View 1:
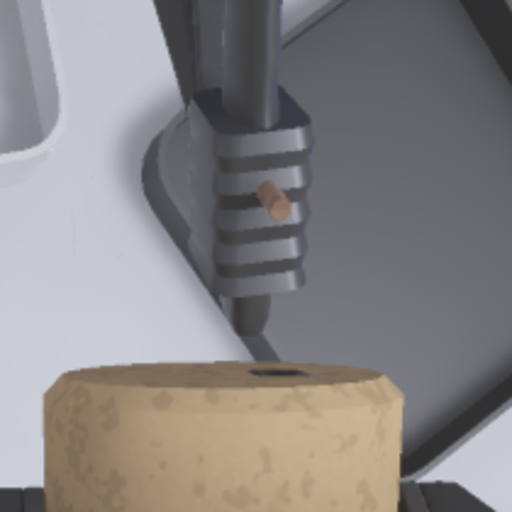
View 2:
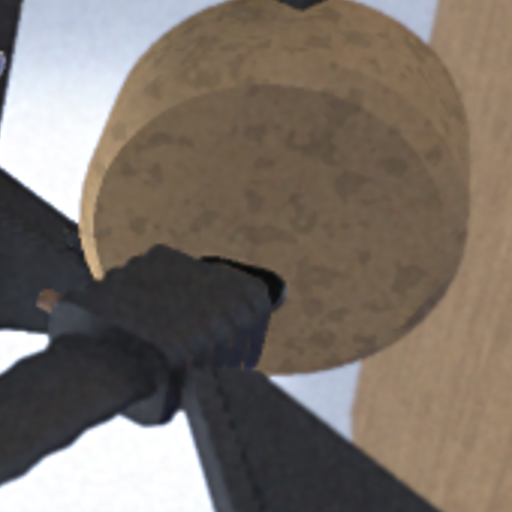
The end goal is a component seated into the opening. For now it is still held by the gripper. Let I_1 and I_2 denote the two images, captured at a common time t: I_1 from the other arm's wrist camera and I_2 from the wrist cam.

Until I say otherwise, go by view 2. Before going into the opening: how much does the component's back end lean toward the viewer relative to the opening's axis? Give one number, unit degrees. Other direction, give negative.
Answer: 7
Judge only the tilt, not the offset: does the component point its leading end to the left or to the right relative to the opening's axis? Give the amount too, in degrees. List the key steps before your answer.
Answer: Leading end at (238, 285)
30 mm back along its center line: (32, 407)
If it were straight, that would be at (189, 502)
The difference has a component of 174.4 px to the left
At about 13.15 px/mm, that's 174.4 / 13.15 = 13.3 mm
Its back end leans asin(13.3 / 30) = 26° that way, so its leading end points to the right
=> 26 deg right
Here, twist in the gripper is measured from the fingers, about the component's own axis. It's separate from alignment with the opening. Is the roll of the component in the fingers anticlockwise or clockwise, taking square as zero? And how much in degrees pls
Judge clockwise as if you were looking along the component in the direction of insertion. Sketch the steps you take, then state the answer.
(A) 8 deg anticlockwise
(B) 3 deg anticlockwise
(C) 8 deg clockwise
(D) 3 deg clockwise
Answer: Across its leading end, its midline runs from (210, 272) to (267, 297)
Square in the fingers, that would run from (210, 274) to (268, 295)
So it's rolled about 3° clockwise
=> D
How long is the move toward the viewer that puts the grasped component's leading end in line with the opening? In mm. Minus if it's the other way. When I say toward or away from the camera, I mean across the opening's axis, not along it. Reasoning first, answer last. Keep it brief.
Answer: View 2: leading end at (238, 285), opening at (235, 285)
View 1: leading end at (243, 321), opening at (278, 372)
Let g be the gap along the axis, d the offset away from view 2's camera, and s the offset to the right in view 2
s ≈ 0.3 mm
In view 2 it looks -0.1 mm out along the axis: 0.56 g + 0.83 d = -0.1
In view 1 it looks 5.0 mm out along the axis: 1.0 g + 0.02 d + 0.08 s = 5.0
Solving: g = 5.0 mm, d = -3.5 mm
=> -3.5
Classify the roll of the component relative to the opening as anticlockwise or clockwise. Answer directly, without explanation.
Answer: anticlockwise
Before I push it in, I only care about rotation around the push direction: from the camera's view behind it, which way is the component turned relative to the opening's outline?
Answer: Counterclockwise
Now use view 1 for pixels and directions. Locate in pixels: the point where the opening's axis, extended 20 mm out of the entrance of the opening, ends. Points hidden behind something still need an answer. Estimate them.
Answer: (284, 160)
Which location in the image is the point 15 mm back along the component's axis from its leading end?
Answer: (247, 171)
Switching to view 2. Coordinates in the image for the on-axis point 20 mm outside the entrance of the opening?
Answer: (205, 413)
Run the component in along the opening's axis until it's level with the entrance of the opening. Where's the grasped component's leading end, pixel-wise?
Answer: (245, 255)
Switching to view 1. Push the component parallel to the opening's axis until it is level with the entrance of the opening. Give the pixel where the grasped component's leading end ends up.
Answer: (242, 373)
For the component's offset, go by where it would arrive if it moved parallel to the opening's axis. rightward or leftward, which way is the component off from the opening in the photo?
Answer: leftward
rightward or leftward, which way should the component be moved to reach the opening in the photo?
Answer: rightward
